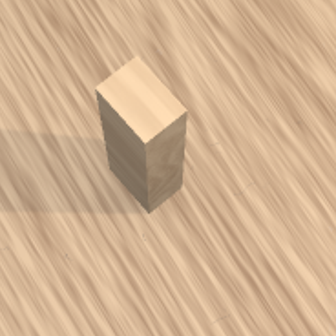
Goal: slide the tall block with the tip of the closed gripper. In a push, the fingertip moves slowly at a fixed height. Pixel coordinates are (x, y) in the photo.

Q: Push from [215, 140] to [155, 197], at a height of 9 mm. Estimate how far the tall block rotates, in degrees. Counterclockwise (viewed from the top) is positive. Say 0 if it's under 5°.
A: -44
